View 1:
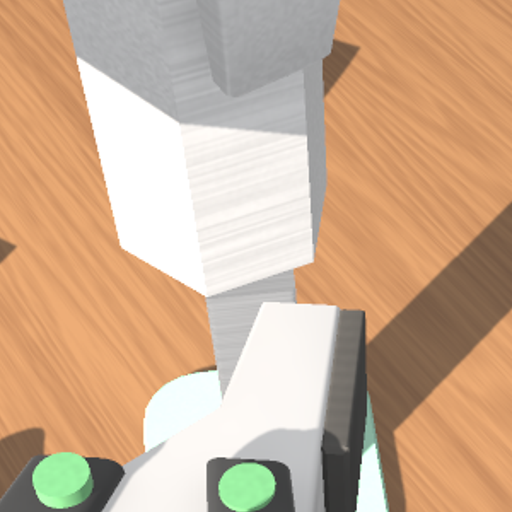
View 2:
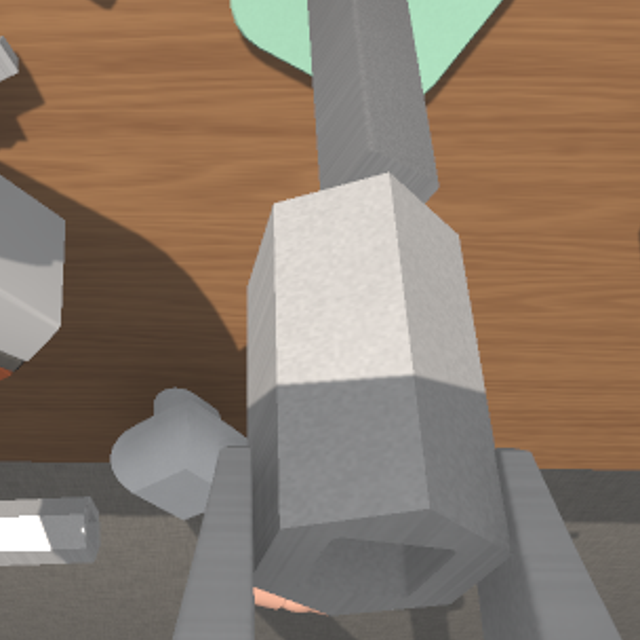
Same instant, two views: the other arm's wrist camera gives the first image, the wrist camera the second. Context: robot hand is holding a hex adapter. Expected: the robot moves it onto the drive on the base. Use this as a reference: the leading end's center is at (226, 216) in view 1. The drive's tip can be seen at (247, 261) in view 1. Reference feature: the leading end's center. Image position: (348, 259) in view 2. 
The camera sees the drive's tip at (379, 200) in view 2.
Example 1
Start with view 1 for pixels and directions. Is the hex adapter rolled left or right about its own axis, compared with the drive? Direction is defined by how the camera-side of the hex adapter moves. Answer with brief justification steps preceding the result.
Across its leading end, its midline runs from (128, 247) to (320, 186)
Matched to the drive, that would run from (123, 226) to (328, 206)
So it's rolled about 17° right
Final answer: Right

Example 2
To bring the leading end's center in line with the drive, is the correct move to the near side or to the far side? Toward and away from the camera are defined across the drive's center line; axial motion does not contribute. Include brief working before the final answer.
View 1: leading end at (226, 216), drive at (247, 261)
View 2: leading end at (348, 259), drive at (379, 200)
Let g be the gap along the axis, d the offset away from view 1's camera, and s the offset to the right in view 1
s ≈ -2.0 mm
In view 1 it looks 6.0 mm out along the axis: 0.68 g + 0.73 d + 0.01 s = 6.0
In view 2 it looks -4.8 mm across the axis (right is positive): 0.74 d - 0.67 s = -4.8
Solving: g = 17.8 mm, d = -8.3 mm
Final answer: Far side
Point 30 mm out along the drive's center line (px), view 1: (227, 96)
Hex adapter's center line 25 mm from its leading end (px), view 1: (205, 58)
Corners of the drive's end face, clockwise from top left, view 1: (200, 234), (287, 225), (296, 290), (205, 299)
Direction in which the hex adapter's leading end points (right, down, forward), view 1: [-0.02, 0.61, 0.79]
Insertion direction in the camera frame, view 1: [-0.02, 0.61, 0.79]
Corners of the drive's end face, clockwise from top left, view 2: (371, 149), (441, 185), (386, 245), (319, 214)
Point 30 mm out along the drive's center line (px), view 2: (398, 360)
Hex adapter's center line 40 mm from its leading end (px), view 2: (369, 530)
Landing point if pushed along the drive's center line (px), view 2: (340, 168)
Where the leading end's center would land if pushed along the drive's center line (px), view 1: (238, 306)

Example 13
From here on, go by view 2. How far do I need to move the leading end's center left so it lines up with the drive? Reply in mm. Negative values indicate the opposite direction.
-5.0

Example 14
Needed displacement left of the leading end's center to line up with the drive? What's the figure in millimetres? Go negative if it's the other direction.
-5.0
